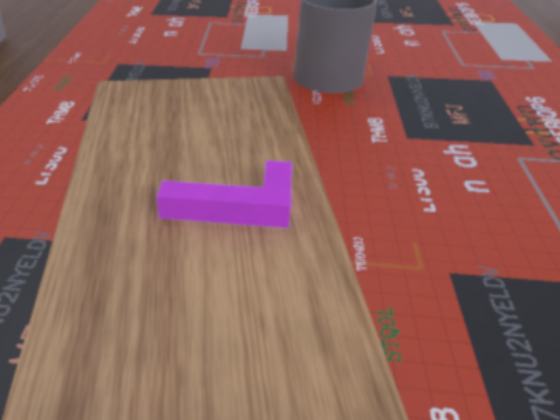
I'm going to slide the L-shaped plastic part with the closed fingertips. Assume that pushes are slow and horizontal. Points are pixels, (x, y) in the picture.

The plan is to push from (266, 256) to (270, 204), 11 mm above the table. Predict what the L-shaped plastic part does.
It slides, and turns counterclockwise by about 15° (seen from above).
